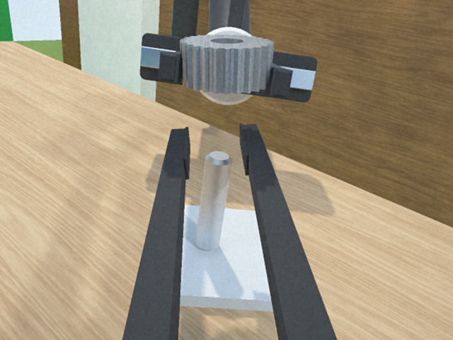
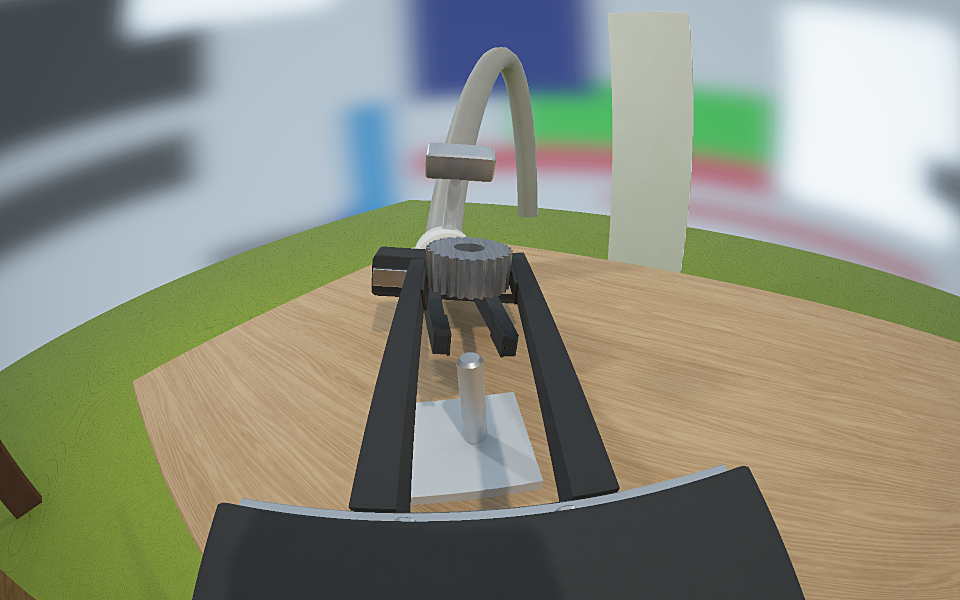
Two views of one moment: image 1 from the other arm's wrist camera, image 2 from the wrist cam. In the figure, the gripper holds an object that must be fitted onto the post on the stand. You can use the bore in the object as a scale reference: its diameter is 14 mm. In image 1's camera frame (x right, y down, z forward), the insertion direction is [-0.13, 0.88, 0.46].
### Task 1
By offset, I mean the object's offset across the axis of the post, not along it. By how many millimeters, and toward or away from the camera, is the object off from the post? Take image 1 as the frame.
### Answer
5.0 mm toward the camera.

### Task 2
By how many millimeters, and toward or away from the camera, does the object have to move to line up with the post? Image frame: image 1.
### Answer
5.0 mm away from the camera.

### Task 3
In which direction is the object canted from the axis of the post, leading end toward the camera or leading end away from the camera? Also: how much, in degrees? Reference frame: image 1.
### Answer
Away, 1 deg

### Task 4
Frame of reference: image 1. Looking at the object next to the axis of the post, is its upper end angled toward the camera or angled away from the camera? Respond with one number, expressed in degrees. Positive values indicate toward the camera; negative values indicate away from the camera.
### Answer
1

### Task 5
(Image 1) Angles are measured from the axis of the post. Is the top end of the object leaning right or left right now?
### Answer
Left

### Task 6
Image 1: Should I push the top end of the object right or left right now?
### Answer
Right

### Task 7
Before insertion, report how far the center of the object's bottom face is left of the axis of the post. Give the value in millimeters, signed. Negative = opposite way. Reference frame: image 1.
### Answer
1.5
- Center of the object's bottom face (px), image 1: [226, 81]
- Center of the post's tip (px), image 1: [219, 155]
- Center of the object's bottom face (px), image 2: [467, 282]
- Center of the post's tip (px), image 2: [469, 357]
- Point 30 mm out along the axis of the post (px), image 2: [465, 303]
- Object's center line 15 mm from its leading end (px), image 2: [469, 251]
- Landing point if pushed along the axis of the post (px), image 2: [472, 352]
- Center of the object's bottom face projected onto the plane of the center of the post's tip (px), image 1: [215, 159]
